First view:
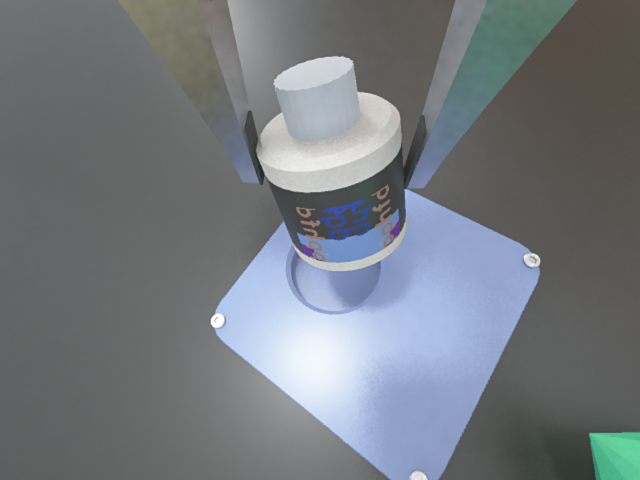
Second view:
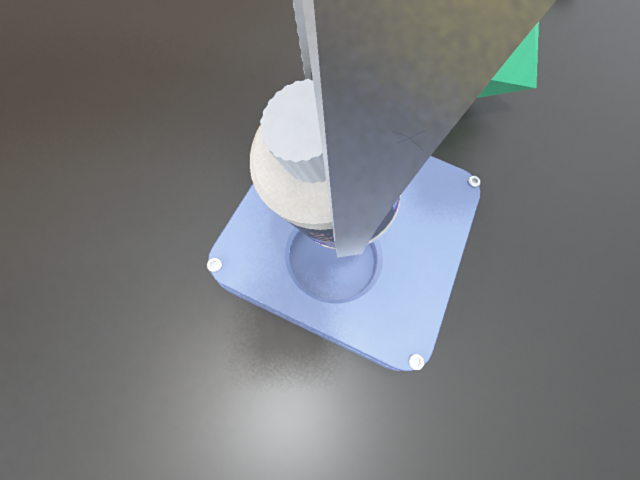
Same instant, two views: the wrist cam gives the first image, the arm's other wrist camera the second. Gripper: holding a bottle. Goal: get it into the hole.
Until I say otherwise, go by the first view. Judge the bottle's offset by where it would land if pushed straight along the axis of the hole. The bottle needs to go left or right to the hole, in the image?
Left
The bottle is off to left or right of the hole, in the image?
Right
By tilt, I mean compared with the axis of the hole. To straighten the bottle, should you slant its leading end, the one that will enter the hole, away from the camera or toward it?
away
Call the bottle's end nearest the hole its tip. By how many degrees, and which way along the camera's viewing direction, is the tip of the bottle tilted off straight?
22° toward the camera
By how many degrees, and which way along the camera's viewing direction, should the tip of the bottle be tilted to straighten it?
22° away from the camera
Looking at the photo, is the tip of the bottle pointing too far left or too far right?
It's pointing too far right.
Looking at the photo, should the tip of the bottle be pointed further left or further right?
It should be pointed further left.
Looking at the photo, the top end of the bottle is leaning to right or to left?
left
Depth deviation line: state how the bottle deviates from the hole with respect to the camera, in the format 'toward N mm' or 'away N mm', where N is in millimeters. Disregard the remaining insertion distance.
toward 3 mm
